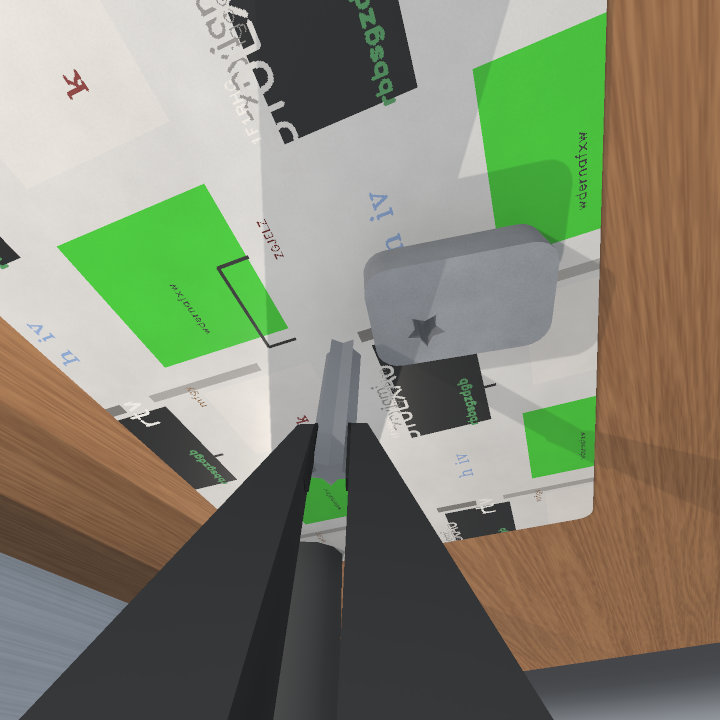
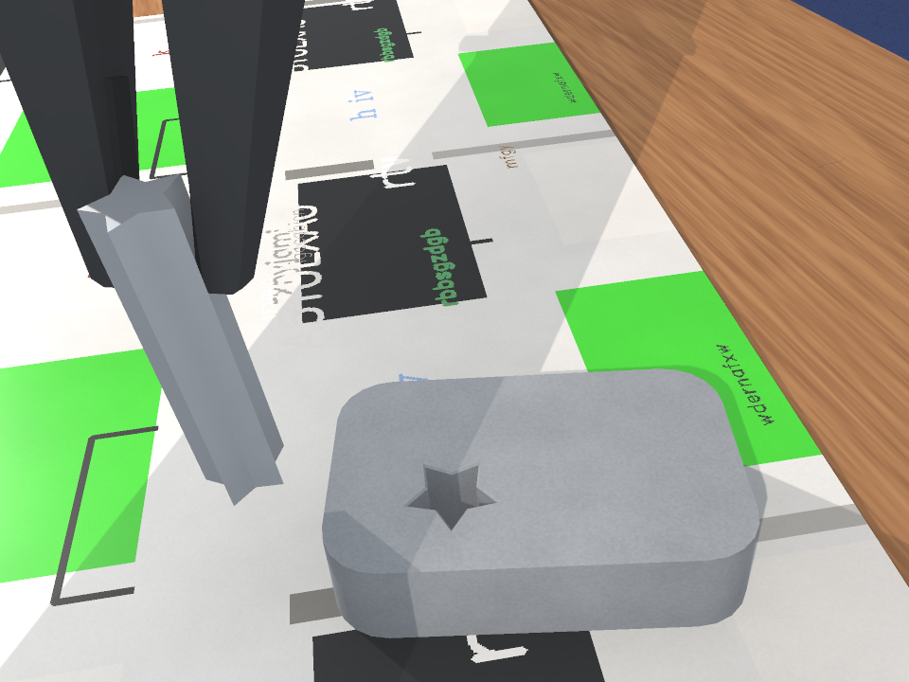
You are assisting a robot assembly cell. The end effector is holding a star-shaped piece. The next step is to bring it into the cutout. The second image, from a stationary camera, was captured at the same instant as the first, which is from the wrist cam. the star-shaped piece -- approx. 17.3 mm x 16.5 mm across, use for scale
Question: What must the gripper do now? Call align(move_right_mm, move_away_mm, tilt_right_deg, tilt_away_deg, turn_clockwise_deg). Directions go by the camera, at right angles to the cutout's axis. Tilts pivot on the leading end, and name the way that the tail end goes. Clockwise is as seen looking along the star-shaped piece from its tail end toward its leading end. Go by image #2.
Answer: align(40.4, -10.9, 5, 3, -11)
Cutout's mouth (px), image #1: [426, 330]
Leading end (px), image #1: [343, 350]
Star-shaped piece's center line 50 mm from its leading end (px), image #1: [333, 433]
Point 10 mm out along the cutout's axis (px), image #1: [429, 342]
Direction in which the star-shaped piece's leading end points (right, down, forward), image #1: [0.05, -0.69, 0.72]
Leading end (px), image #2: [249, 471]
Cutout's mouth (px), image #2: [451, 492]
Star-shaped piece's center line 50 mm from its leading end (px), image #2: [169, 284]
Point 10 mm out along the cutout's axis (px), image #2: [448, 458]
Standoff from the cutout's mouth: 7.1 mm
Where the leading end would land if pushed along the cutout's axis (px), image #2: [255, 494]
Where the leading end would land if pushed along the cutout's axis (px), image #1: [343, 341]
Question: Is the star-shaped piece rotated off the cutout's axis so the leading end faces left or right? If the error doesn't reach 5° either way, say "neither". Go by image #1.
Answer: neither
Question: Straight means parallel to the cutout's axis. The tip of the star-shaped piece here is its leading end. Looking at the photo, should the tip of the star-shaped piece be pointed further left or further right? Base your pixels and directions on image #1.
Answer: It should be pointed further left.
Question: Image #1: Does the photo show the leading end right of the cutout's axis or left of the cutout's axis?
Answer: Left
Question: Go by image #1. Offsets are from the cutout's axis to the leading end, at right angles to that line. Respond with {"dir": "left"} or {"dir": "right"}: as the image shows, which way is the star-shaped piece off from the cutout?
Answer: {"dir": "left"}
